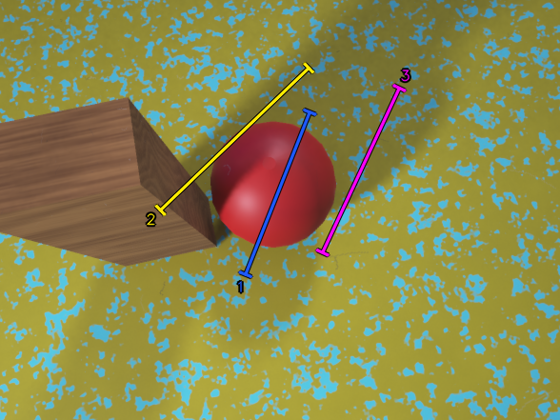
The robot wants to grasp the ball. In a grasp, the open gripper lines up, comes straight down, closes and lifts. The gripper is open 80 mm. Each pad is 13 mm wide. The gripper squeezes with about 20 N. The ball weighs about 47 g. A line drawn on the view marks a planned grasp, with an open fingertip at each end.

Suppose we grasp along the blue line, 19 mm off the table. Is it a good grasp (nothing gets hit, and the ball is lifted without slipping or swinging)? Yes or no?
Yes
